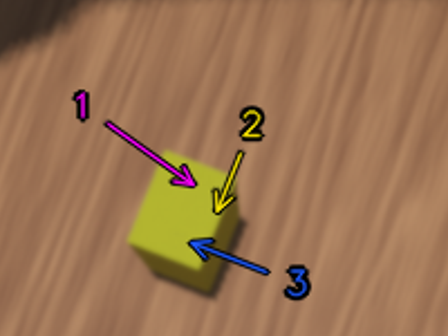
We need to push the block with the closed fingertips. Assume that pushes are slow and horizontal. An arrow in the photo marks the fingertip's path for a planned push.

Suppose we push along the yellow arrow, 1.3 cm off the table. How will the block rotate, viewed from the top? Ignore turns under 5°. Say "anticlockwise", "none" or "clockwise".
clockwise
